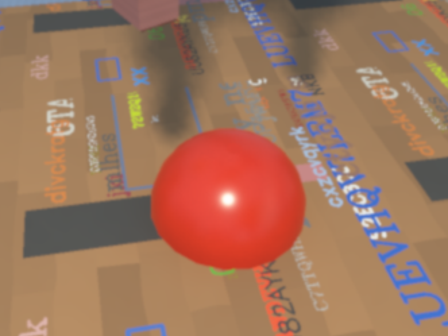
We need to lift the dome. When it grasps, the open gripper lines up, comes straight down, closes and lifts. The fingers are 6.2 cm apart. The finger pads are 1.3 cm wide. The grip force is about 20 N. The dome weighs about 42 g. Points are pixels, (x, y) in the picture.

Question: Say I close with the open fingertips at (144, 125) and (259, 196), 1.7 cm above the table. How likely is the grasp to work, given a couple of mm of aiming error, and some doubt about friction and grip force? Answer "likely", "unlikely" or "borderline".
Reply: unlikely
